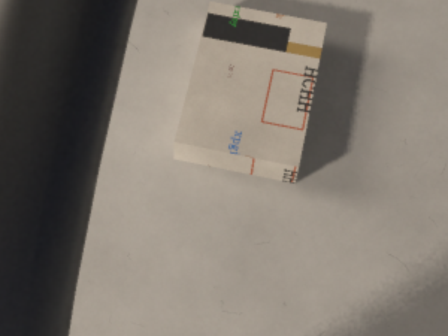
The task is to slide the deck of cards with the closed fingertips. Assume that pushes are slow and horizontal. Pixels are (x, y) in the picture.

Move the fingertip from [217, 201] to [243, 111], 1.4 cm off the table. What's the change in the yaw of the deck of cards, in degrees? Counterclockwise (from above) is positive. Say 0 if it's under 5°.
0
